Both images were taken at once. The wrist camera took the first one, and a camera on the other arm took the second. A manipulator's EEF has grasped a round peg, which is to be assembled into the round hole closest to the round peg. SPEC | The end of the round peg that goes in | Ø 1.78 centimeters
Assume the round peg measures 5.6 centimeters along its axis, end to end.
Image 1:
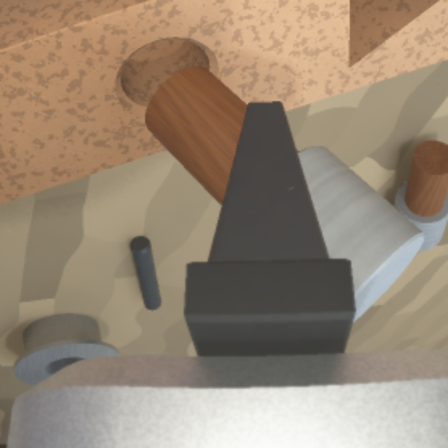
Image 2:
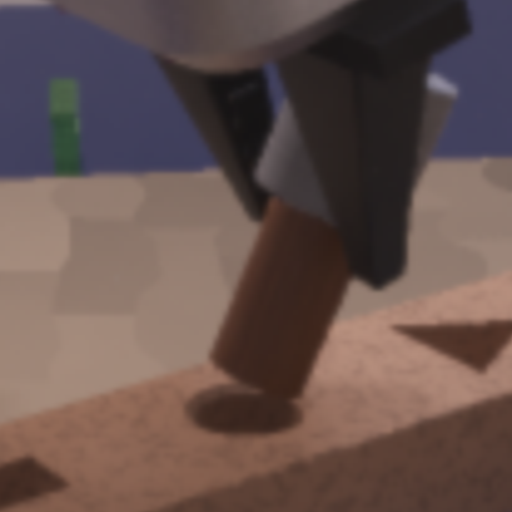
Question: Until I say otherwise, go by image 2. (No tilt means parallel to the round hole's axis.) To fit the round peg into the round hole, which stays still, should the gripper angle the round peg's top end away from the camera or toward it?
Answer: Angle the top end 8 degrees toward the camera.
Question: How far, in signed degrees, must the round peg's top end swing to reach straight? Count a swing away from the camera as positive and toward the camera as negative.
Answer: -8°
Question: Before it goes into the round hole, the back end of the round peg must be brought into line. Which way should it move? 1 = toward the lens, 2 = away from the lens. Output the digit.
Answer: 1
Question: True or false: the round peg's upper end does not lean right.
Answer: false
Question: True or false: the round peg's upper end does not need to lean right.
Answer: true
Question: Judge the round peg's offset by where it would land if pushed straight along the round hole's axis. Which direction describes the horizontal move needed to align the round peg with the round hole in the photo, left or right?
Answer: Left
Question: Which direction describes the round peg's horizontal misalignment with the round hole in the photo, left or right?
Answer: Right
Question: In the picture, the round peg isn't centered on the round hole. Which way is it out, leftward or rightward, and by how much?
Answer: Rightward, 1.4 mm
